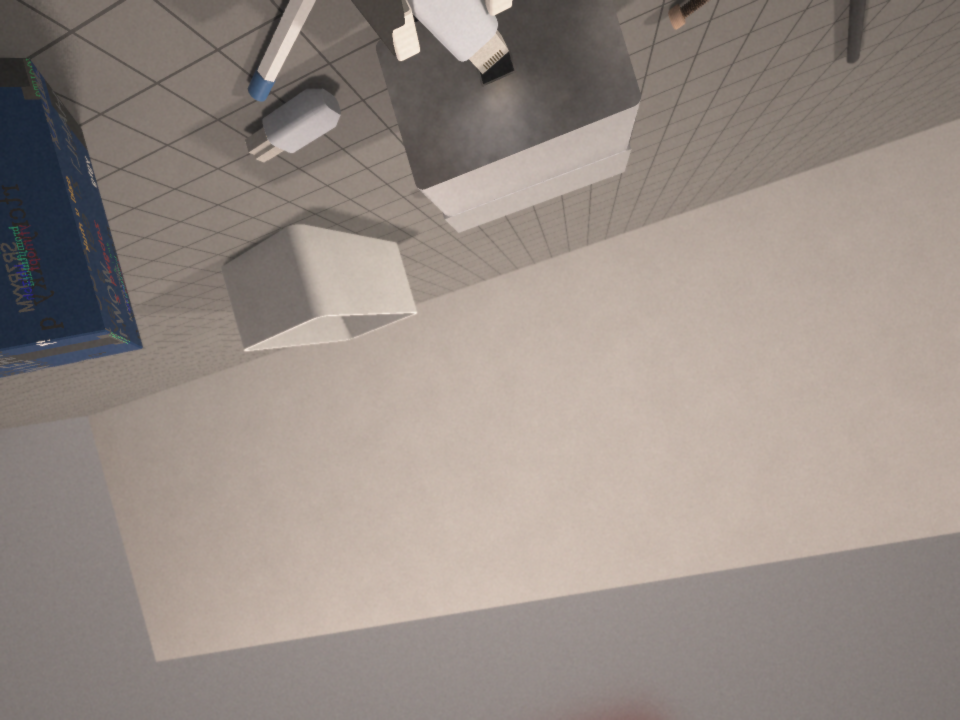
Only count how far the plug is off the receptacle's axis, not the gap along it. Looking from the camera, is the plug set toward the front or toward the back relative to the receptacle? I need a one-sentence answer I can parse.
It is set toward the back.

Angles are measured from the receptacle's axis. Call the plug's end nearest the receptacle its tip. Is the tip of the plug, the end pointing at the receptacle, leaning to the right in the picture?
Yes

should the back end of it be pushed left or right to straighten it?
right

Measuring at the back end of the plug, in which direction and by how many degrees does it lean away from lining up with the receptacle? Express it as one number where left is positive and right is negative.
+15°

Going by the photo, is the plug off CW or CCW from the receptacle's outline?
It's off 9° CCW.
